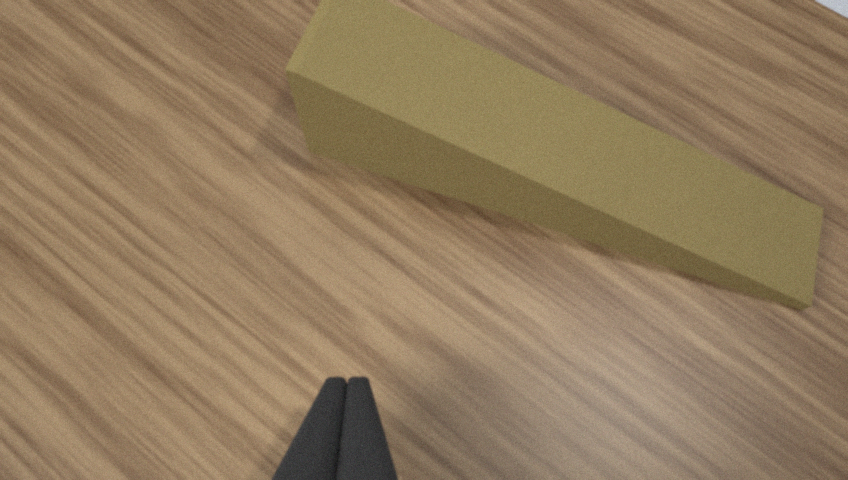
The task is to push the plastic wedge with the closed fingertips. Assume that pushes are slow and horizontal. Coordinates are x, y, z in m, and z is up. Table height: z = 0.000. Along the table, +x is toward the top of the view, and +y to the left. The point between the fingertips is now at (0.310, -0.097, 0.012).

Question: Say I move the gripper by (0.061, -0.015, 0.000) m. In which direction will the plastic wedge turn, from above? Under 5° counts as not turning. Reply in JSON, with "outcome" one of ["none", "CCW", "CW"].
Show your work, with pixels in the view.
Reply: The push goes from (350, 410) to (436, 111).
In the view, it goes mostly up.
The center of mass is at (500, 138). Projected to the push's height, it's at (501, 134).
The push's line passes left of the center of mass.
Pushing up, left of the center of mass, turns it clockwise.
Answer: {"outcome": "CW"}
